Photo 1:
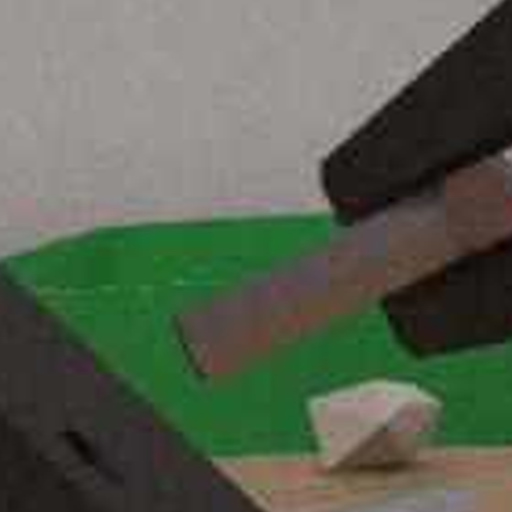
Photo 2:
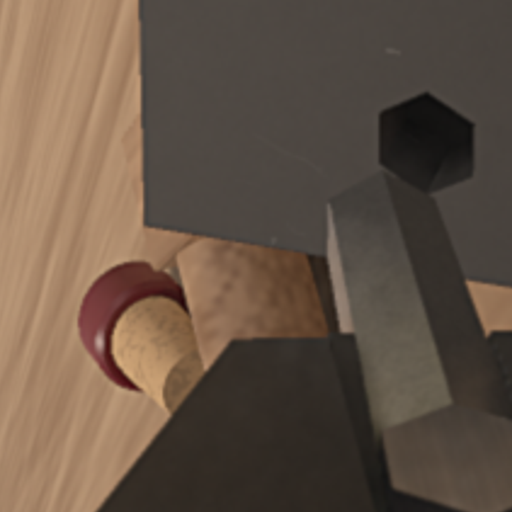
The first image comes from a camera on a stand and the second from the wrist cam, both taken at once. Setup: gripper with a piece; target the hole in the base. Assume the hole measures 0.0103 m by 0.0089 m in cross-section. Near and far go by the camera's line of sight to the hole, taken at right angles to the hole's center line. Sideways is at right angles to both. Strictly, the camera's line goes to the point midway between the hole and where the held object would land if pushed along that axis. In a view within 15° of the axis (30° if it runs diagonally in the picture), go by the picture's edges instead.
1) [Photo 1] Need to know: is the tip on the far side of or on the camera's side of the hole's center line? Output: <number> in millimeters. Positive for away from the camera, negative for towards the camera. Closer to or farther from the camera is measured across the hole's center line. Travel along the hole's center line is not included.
0

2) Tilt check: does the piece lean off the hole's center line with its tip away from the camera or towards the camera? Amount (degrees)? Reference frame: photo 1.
0°
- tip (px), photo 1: (190, 348)
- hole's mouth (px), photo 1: (92, 456)
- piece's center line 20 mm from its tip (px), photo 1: (347, 271)
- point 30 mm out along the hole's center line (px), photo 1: (266, 264)
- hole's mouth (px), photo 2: (426, 144)
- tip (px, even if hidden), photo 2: (380, 224)
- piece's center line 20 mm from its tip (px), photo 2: (416, 357)
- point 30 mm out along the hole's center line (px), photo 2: (334, 303)
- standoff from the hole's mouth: 17 mm
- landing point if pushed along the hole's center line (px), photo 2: (426, 144)
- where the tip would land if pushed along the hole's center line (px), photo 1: (92, 457)
